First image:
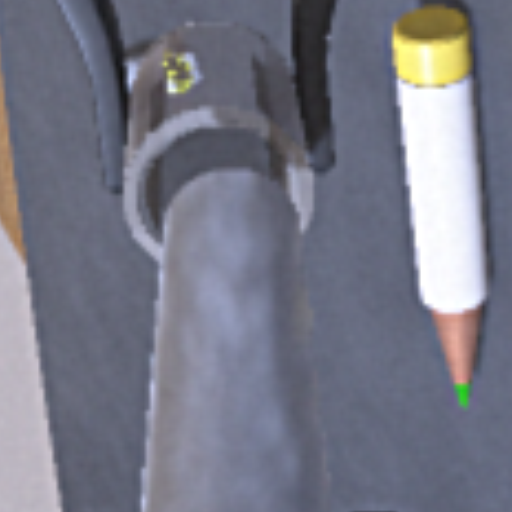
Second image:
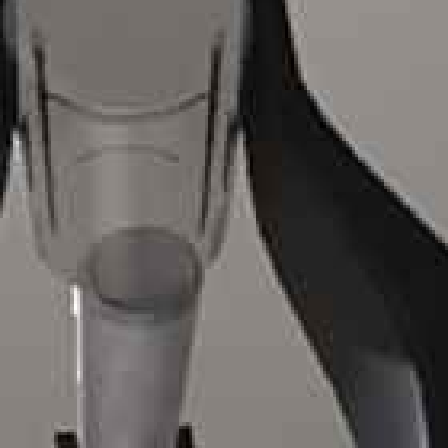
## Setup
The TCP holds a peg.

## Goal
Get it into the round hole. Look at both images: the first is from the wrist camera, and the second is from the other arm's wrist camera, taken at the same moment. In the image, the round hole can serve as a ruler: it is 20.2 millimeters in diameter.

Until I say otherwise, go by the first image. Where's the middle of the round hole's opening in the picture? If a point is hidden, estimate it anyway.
(218, 196)
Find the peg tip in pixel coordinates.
(232, 226)
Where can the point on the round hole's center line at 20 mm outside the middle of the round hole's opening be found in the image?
(222, 263)
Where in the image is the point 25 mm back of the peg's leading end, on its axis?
(233, 322)
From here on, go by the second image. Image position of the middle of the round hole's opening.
(128, 213)
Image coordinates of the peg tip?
(139, 269)
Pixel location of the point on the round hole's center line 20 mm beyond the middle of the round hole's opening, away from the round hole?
(128, 287)
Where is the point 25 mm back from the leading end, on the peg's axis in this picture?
(134, 347)
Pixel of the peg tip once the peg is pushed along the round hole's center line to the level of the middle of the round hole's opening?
(140, 221)
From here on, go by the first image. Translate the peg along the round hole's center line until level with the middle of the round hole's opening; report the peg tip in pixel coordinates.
(229, 186)
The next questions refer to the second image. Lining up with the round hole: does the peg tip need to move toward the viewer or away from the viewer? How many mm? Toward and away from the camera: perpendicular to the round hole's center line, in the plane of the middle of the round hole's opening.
1 mm away
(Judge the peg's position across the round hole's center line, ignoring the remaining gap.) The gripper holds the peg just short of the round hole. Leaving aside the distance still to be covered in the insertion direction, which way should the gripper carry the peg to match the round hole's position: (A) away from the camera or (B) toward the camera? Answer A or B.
A
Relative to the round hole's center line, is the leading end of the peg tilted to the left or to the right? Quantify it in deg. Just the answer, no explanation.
1° right
